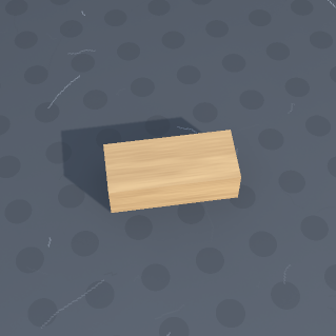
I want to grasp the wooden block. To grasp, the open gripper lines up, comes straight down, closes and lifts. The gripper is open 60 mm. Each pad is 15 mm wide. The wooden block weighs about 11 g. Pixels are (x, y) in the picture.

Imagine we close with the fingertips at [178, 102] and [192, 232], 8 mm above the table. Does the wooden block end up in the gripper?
Yes
